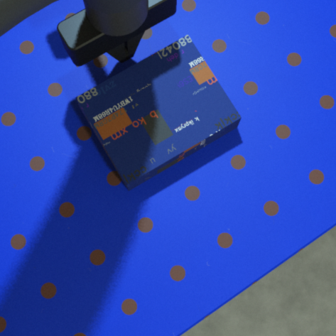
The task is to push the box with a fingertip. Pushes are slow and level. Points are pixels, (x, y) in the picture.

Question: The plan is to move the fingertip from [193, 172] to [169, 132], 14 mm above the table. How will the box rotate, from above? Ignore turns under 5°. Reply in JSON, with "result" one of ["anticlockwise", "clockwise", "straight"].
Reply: {"result": "straight"}
